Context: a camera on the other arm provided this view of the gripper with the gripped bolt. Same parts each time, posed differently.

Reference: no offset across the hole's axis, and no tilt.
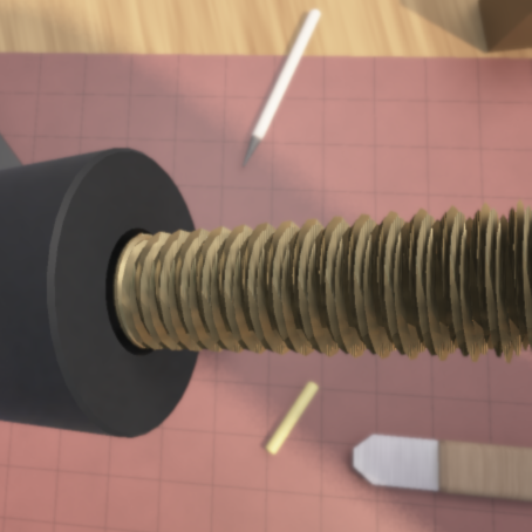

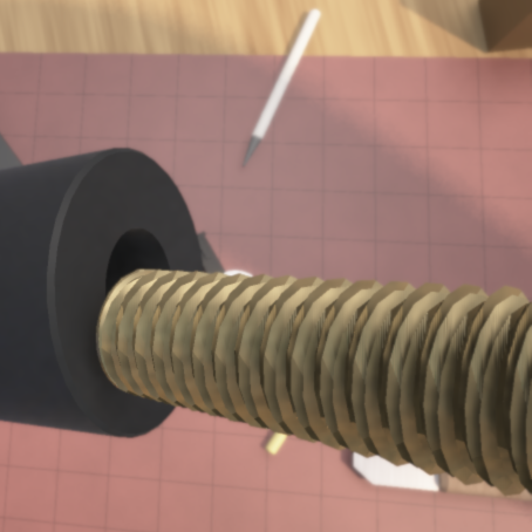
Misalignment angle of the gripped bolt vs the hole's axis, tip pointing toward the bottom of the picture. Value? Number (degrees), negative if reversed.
-5.1
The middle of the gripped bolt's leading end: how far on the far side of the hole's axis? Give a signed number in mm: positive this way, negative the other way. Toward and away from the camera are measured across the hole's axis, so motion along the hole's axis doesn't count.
-5

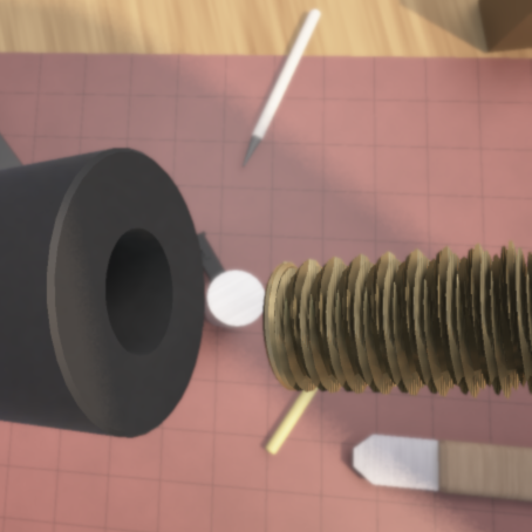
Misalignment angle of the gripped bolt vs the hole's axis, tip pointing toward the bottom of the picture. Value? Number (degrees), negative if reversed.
2.4
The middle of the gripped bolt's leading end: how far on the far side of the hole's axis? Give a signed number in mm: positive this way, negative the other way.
1

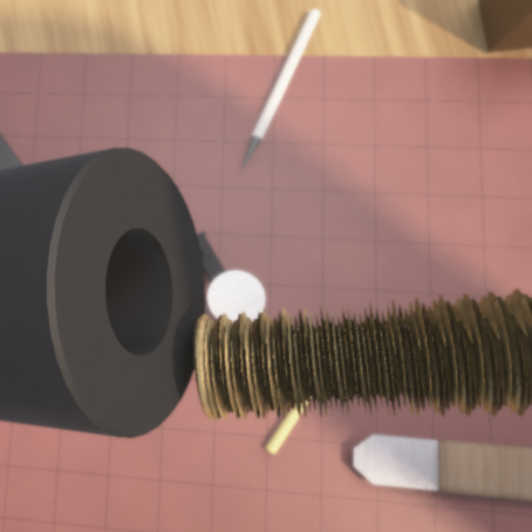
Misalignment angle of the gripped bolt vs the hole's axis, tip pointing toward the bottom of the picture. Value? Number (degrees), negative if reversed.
5.0
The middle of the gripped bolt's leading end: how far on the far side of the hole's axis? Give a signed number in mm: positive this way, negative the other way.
9

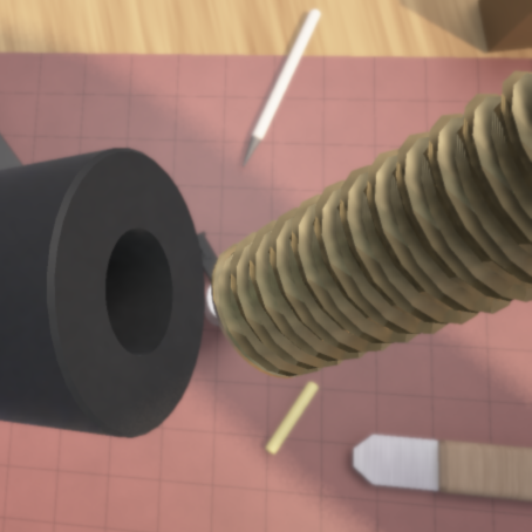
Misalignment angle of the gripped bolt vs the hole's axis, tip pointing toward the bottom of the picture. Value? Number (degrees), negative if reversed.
19.6
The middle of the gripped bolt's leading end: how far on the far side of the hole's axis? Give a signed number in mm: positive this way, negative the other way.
-5

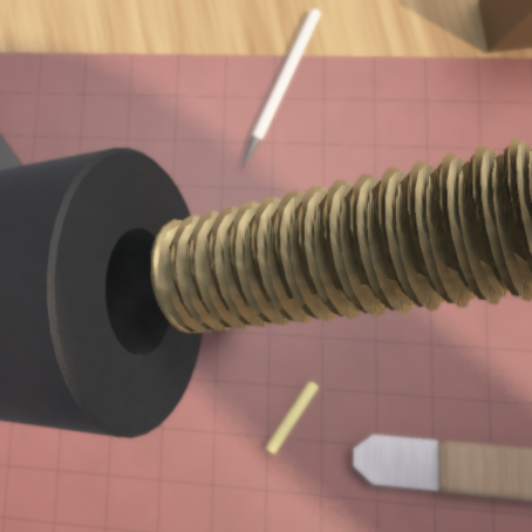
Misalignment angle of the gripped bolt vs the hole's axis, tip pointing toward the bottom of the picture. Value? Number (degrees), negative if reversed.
6.3
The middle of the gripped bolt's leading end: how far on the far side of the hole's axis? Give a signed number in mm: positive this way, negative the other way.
2

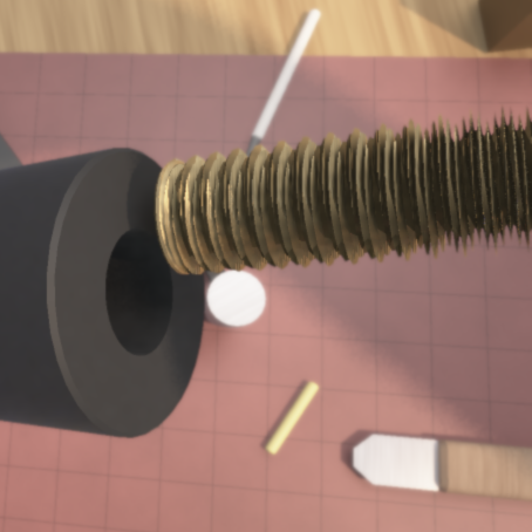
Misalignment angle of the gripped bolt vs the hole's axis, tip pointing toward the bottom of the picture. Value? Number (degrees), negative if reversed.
1.1
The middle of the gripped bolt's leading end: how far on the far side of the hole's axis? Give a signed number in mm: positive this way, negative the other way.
2

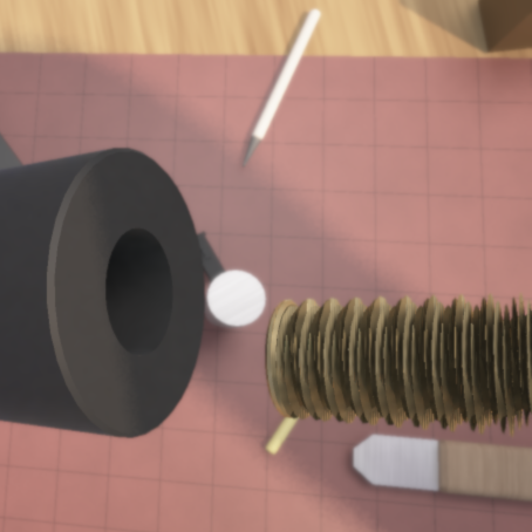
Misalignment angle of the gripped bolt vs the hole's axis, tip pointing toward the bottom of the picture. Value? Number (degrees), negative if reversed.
0.8
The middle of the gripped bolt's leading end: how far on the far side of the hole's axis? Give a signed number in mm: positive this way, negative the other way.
6
